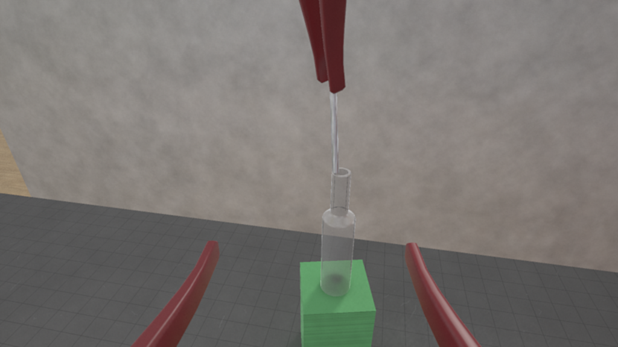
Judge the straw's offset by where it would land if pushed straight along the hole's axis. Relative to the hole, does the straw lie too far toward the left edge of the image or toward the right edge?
It lies too far toward the left edge.
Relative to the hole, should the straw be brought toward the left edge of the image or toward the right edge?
It should be brought toward the right edge.
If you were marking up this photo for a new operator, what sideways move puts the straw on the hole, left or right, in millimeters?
Right, 4 mm
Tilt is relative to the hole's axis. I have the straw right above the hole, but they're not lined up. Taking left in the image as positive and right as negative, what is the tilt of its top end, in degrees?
4°
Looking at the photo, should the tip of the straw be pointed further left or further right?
It should be pointed further left.
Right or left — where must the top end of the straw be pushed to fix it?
It must be pushed to the right.
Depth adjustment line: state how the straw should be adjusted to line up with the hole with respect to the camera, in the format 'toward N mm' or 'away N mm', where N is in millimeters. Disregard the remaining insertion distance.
away 3 mm
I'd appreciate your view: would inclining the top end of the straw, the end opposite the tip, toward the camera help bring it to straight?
Yes
